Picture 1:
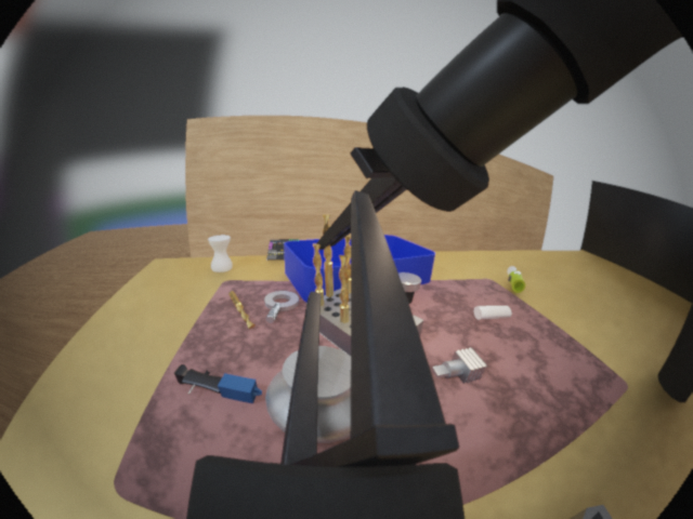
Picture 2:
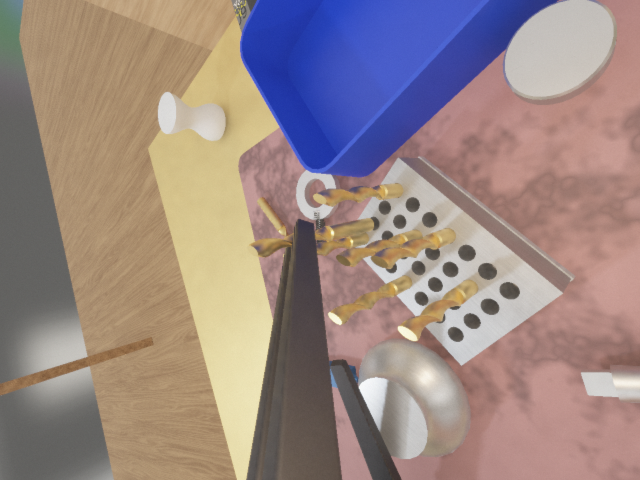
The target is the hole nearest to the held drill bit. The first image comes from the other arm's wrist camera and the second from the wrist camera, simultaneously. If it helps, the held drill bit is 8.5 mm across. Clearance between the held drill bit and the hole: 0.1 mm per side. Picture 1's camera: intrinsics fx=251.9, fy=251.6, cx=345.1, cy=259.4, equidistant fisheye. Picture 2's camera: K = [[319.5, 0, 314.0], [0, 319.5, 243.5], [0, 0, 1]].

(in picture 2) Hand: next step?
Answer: It's lined up and straight, so push it straight in.
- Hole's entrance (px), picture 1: (330, 299)
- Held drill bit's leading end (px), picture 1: (329, 295)
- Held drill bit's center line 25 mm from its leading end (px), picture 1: (328, 274)
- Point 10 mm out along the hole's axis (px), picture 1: (329, 291)
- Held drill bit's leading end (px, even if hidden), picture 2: (369, 224)
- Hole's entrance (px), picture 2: (373, 223)
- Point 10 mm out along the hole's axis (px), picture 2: (364, 225)
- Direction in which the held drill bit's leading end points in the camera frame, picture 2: [0.70, -0.17, 0.70]
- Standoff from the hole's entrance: 5 mm
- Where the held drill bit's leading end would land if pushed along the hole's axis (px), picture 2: (373, 223)
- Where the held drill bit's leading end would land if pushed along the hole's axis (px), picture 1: (329, 299)
